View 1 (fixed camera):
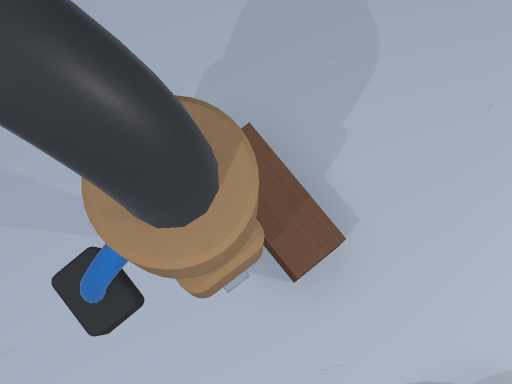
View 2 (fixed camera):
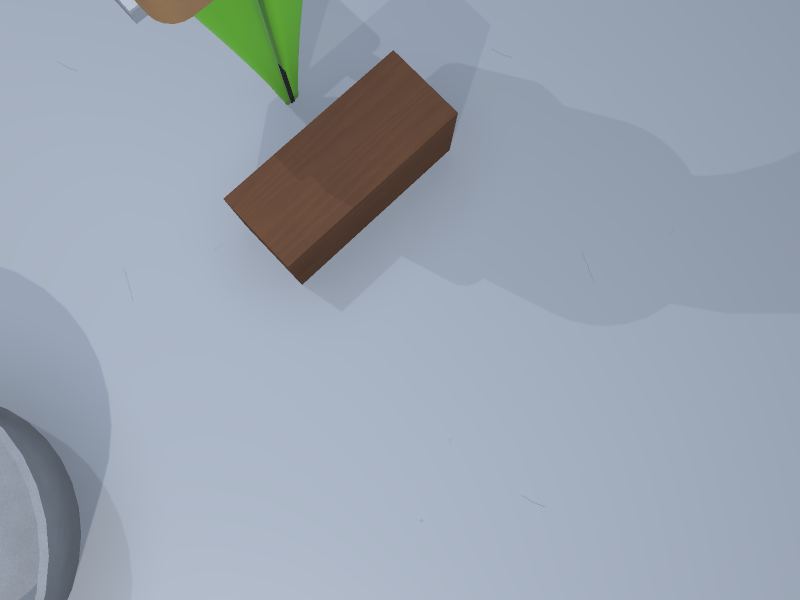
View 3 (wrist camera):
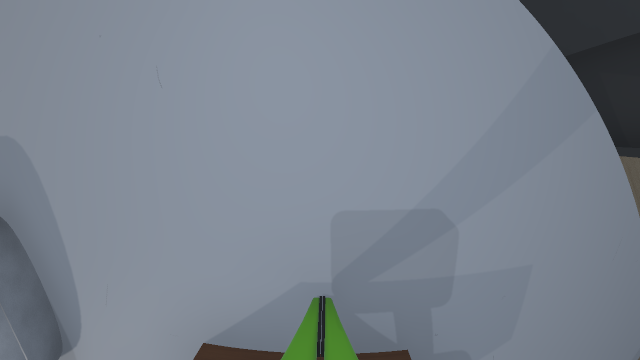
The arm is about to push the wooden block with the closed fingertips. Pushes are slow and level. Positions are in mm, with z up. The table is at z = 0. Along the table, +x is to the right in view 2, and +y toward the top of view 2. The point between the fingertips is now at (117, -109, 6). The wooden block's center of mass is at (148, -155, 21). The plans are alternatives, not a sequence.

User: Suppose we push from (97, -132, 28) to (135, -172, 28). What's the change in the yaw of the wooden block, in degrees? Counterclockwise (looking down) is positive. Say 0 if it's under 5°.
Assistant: 25

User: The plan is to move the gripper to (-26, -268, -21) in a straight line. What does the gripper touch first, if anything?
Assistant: The table

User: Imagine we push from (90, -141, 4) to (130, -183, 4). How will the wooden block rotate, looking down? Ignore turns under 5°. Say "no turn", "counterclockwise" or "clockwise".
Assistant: counterclockwise

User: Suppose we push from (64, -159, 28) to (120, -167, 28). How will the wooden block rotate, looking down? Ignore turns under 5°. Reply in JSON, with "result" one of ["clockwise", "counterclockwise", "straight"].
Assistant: {"result": "counterclockwise"}

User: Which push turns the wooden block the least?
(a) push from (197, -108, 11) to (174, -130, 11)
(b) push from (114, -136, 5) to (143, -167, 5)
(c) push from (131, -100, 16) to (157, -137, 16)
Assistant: (a)
